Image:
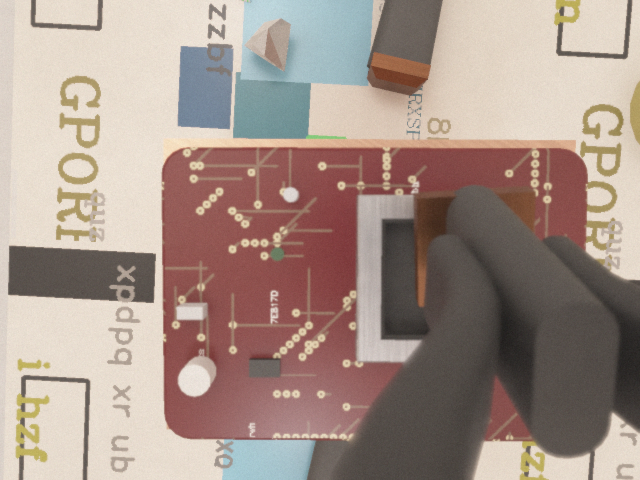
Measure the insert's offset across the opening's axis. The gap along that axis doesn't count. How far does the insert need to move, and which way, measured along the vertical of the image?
10 mm toward the bottom
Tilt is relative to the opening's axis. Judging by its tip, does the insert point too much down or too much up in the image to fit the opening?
up
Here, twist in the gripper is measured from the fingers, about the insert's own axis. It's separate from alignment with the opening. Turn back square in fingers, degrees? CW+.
+3.9°
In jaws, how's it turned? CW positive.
-3.9°
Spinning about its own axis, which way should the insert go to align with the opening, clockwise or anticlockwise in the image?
It should go clockwise.
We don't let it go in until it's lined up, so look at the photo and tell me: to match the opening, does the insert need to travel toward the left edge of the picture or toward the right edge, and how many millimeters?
Toward the left edge, 4 mm
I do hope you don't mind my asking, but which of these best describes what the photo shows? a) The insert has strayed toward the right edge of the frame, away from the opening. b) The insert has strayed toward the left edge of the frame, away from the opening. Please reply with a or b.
a
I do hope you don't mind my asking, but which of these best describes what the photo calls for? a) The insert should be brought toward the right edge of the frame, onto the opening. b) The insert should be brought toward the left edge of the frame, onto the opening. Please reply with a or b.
b
